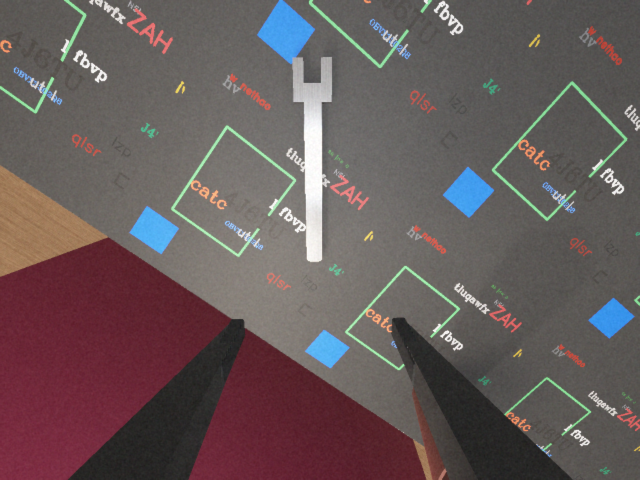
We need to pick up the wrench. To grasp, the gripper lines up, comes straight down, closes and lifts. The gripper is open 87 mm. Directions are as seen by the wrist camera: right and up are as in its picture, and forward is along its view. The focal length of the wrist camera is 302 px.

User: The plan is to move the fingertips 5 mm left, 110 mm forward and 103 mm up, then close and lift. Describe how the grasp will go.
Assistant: It's held firmly, and lifts cleanly.
